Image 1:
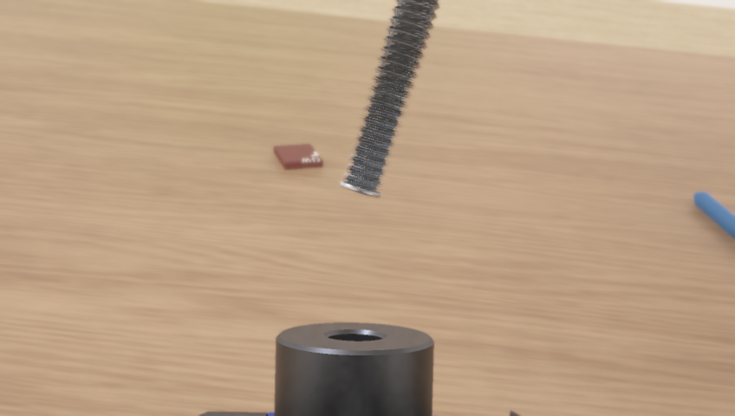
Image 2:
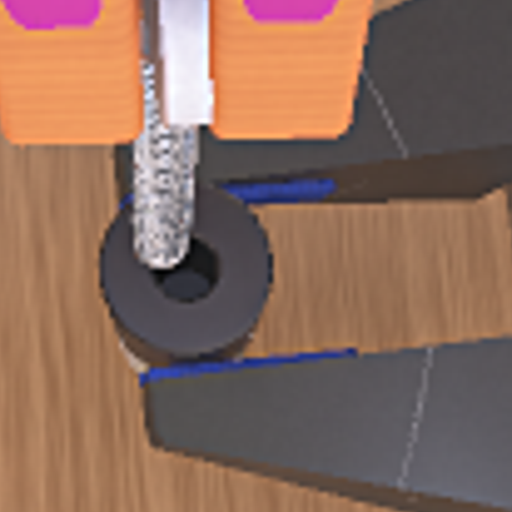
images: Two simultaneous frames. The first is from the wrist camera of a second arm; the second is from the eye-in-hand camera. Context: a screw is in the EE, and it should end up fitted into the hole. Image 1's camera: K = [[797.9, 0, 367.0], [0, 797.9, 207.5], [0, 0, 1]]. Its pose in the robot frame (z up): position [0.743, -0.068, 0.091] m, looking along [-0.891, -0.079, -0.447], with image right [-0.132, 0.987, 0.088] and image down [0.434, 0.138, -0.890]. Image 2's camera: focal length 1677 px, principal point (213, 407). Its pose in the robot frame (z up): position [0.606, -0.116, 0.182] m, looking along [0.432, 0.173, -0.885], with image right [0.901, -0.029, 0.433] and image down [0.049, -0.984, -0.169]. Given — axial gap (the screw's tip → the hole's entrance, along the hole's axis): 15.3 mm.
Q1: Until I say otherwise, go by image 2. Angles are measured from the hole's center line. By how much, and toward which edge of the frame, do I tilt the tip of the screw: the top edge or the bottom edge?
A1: 16.0° toward the top edge

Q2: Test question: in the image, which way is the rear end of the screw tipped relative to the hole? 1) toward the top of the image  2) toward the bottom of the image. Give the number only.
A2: 1

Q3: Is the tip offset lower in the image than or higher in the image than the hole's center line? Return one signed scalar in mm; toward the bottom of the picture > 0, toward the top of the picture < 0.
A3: 0

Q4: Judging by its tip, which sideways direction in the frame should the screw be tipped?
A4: Right

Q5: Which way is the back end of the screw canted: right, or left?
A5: It's canted right.
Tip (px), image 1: (359, 192)
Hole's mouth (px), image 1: (355, 335)
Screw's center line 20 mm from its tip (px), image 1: (414, 14)
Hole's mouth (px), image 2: (185, 267)
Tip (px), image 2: (161, 242)
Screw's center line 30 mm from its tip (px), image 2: (167, 60)
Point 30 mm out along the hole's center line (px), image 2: (187, 211)
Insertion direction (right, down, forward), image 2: [-0.02, 0.06, 1.00]
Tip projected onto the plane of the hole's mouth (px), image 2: (162, 268)
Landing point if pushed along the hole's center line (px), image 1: (356, 331)
